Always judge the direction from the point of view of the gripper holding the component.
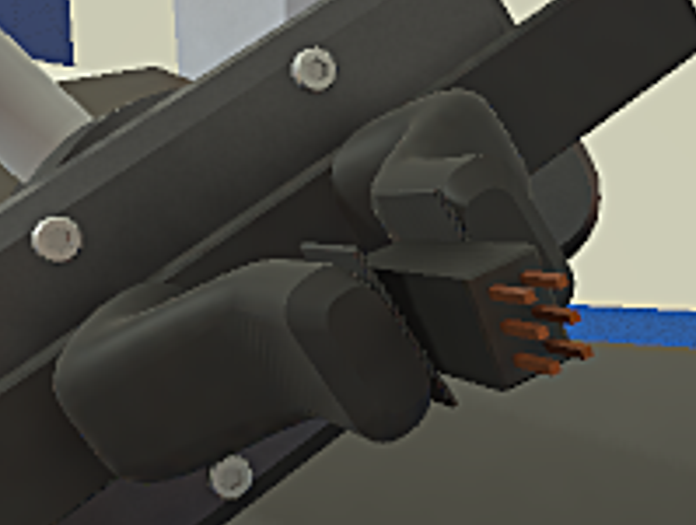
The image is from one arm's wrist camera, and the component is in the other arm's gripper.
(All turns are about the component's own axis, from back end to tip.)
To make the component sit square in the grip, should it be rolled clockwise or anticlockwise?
clockwise
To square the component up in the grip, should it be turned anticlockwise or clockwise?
clockwise
